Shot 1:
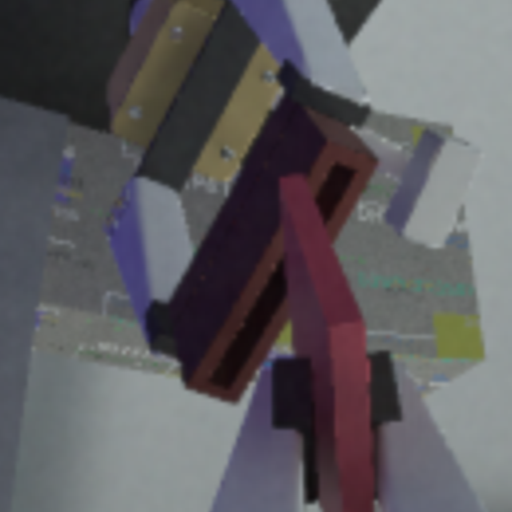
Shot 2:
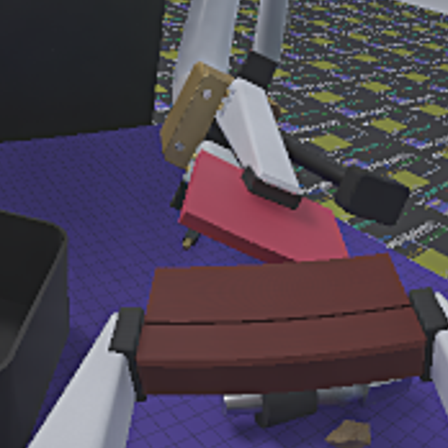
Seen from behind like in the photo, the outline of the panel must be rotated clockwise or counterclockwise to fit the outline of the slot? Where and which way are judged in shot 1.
clockwise

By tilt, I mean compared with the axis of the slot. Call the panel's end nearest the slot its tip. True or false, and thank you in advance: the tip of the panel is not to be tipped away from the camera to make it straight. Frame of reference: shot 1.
True

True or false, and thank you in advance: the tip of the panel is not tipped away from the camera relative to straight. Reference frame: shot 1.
False

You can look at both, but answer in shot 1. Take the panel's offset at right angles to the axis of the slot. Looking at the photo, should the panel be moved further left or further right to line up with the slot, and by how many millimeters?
Further left, 2.0 mm

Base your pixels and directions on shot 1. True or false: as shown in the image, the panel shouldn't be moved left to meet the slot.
False

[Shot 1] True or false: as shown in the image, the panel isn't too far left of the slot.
True

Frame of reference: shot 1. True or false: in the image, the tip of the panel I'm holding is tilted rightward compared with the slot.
True

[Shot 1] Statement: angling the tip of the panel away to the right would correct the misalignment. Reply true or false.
false

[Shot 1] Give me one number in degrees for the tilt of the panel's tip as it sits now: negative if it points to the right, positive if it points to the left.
-4°

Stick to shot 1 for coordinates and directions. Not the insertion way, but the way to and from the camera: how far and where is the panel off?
2.6 mm too far from the camera
